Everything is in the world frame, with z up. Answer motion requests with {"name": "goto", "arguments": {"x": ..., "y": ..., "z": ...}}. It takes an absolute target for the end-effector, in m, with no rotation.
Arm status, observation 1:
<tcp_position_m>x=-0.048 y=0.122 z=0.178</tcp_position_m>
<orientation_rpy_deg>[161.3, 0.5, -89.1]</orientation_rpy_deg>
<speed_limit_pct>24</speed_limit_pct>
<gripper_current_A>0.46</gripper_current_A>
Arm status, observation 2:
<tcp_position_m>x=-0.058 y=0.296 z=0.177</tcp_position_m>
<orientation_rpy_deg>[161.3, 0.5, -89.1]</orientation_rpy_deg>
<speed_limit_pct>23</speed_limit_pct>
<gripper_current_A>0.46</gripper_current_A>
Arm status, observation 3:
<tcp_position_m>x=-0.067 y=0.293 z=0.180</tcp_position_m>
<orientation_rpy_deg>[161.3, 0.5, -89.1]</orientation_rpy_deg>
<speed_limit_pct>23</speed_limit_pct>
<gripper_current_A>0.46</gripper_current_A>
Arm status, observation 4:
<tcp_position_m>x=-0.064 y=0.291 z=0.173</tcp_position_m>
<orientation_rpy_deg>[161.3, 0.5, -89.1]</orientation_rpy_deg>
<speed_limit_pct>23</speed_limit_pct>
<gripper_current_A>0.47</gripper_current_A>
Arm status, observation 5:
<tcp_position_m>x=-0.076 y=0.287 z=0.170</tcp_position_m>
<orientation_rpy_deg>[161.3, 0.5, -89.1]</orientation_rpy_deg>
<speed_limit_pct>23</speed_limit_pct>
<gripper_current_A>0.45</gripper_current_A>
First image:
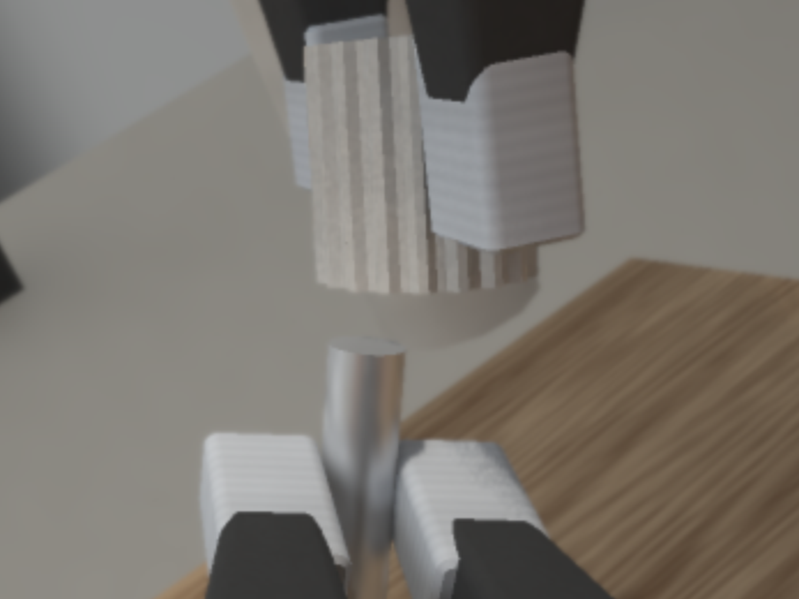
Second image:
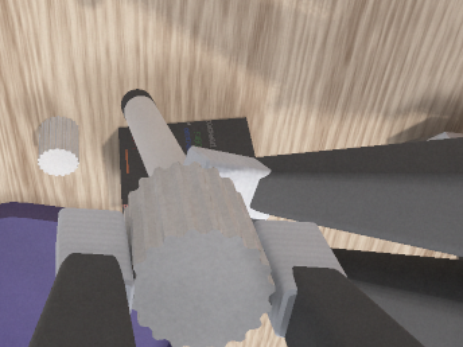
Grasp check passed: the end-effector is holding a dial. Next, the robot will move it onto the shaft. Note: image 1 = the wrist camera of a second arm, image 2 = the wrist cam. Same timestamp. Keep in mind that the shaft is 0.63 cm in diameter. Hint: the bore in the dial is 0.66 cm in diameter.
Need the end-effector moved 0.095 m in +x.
{"name": "goto", "arguments": {"x": 0.019, "y": 0.287, "z": 0.170}}
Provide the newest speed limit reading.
23%
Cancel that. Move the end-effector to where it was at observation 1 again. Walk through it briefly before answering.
Now at x=-0.076 y=0.287 z=0.170
Move by x=0.028 y=-0.165 z=0.008
x: -0.076 + 0.028 = -0.048
y: 0.287 - 0.165 = 0.122
z: 0.170 + 0.008 = 0.178
Answer: {"name": "goto", "arguments": {"x": -0.048, "y": 0.122, "z": 0.178}}
